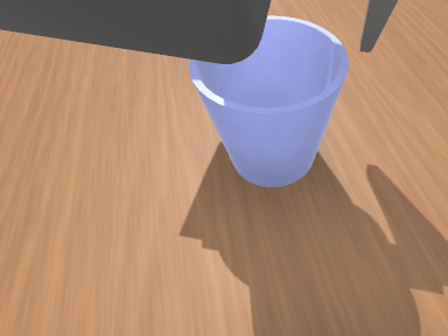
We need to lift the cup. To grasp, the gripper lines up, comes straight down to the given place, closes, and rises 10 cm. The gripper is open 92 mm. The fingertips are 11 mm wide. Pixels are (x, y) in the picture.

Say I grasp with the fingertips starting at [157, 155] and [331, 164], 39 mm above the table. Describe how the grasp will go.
It slips out as the fingers close.
